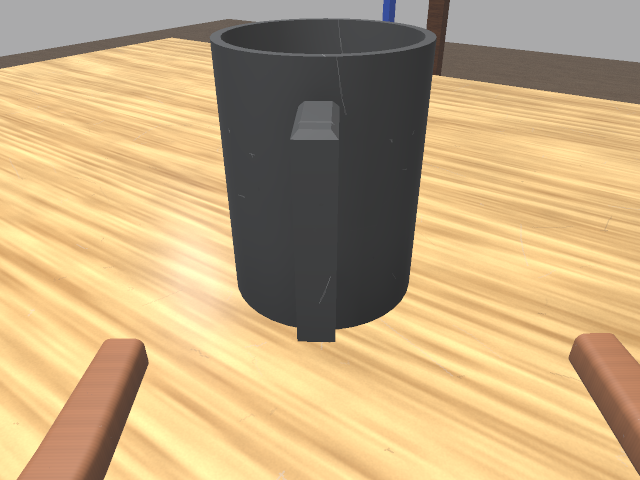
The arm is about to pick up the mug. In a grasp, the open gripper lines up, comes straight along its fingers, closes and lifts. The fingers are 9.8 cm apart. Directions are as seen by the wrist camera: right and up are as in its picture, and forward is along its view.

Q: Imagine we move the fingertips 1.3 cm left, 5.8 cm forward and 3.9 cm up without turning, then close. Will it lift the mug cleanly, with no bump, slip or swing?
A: Yes
